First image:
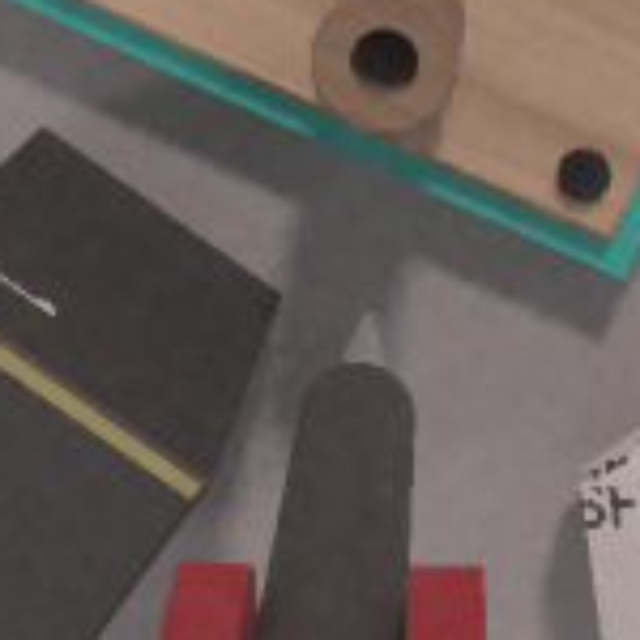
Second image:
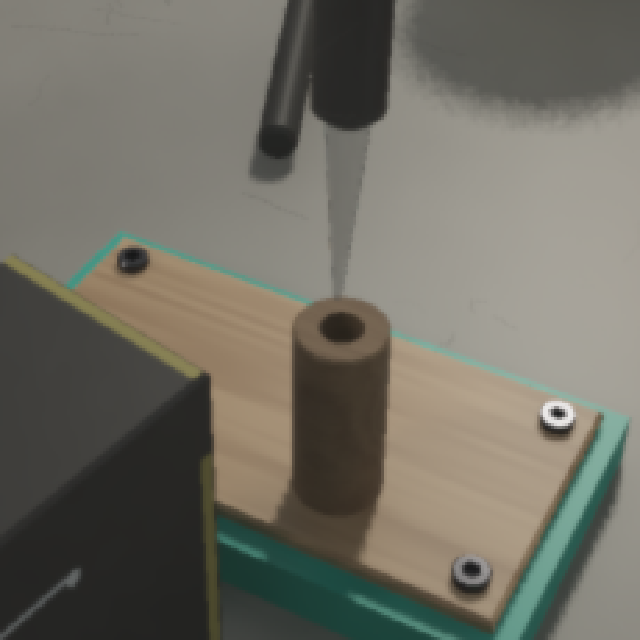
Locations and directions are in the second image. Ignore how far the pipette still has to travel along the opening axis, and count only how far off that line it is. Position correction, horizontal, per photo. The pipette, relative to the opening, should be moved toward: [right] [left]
Right
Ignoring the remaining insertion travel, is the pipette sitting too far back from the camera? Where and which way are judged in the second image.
No.
